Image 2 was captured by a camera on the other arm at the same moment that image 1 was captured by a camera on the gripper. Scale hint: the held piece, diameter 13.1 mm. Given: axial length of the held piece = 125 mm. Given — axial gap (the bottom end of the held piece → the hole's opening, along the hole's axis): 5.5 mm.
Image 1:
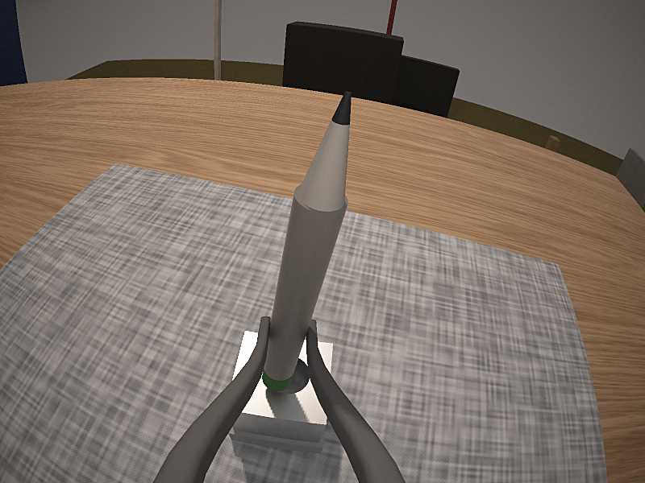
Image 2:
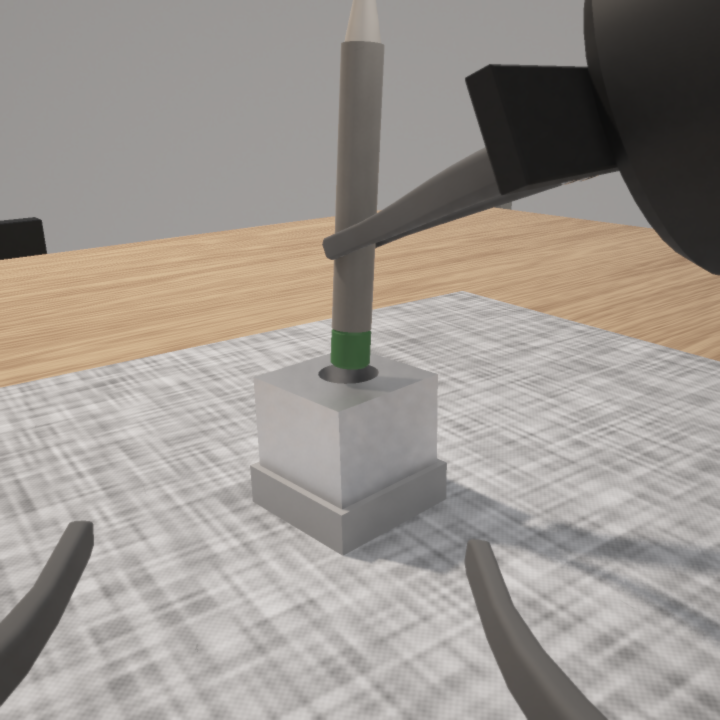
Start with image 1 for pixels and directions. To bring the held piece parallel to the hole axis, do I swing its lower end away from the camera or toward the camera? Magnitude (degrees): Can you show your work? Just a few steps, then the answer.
If it were straight, the held piece would be seen about 25° from end-on
It's seen about 25° from end-on
Its tail end leans 25 - 25 = 0°
=> 0°
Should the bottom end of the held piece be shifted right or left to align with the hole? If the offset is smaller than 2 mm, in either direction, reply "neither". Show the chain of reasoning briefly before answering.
Lower end at [276, 379], hole at [288, 374]
Gap along the axis ≈ 5.5 mm
Pushed straight in, it lands at [276, 383]
Its miss has a component of 11.3 px left
Scale that way ≈ 2.14 px/mm
Offset = 11.3 / 2.14 = 5.3 mm
=> right
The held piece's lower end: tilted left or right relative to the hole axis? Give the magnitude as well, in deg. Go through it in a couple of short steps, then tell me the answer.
Lower end at [276, 379]
50 mm back along its center line: [291, 316]
If it were straight, that would be at [276, 315]
The difference has a component of 15.1 px right
At about 3.0 px/mm, that's 15.1 / 3.0 = 5.0 mm
Its tail end leans asin(5.0 / 50) = 6° that way, so its lower end points left
=> 6° left
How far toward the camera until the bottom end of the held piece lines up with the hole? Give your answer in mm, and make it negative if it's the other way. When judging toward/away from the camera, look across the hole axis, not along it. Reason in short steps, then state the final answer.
Image 1: lower end at [276, 379], hole at [288, 374]
Image 2: lower end at [350, 365], hole at [348, 372]
Let g be the gap along the axis, d the offset away from image 1's camera, and s the offset to the right in image 1
s ≈ -5.3 mm
In image 1 it looks -2.6 mm out along the axis: 0.44 g + 0.9 d + 0.03 s = -2.6
In image 2 it looks 2.6 mm out along the axis: 0.94 g + 0.23 d + 0.26 s = 2.6
Solving: g = 5.6 mm, d = -5.4 mm
=> -5.4
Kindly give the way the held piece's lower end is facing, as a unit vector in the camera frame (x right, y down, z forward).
[-0.21, 0.73, 0.65]
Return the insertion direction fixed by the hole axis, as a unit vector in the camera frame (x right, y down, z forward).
[-0.11, 0.74, 0.66]
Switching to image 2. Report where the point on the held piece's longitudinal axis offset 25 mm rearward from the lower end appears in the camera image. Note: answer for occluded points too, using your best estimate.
[353, 290]
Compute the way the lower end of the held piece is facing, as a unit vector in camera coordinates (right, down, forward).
[-0.04, 0.97, 0.25]
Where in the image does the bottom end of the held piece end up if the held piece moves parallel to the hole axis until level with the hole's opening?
[350, 380]
